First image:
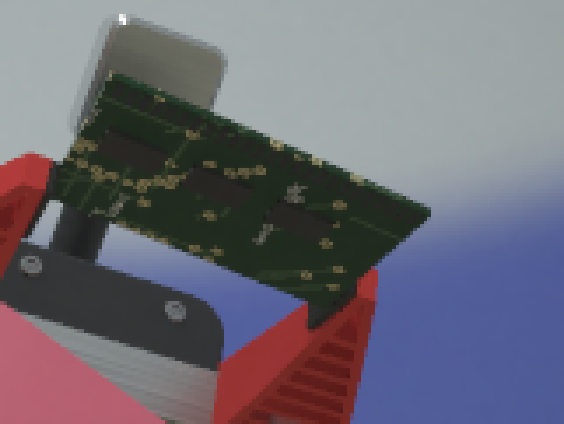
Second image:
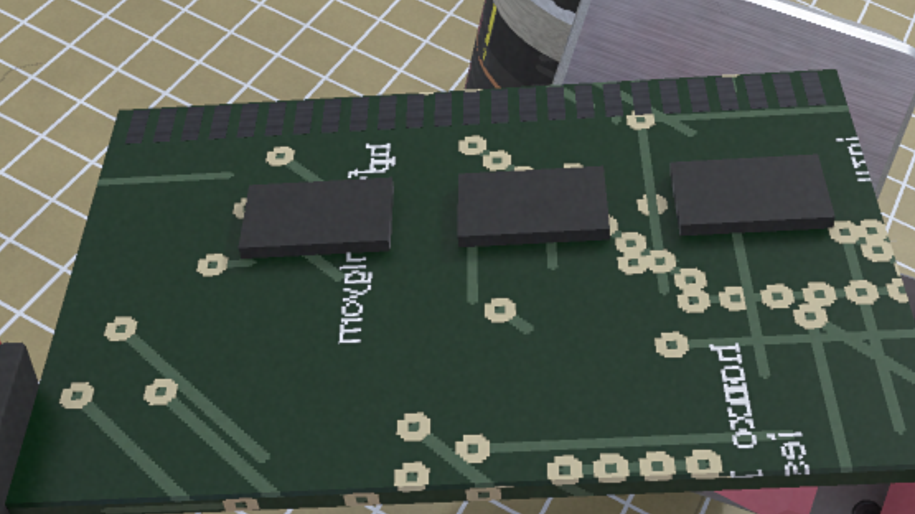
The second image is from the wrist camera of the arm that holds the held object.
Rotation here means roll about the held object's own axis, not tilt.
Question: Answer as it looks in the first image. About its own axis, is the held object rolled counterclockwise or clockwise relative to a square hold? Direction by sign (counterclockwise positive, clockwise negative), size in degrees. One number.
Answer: -4
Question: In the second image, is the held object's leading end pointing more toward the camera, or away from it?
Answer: away
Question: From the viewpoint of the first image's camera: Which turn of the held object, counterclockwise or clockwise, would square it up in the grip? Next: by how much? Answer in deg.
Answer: counterclockwise, 4 deg
